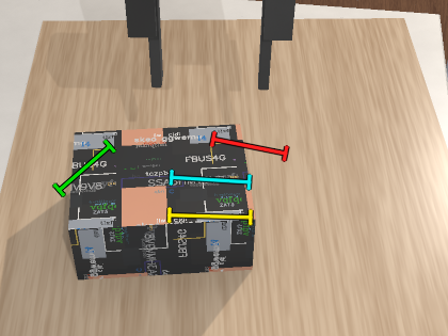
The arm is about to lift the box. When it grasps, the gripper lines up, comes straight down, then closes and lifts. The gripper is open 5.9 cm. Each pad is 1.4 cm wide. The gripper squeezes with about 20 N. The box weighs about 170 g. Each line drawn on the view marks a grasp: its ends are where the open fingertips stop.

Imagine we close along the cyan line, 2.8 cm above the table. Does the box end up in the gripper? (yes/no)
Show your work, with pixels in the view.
Open fingertips: (171, 177) and (249, 182)
Way in: a finger hits the box at (169, 146).
Answer: no
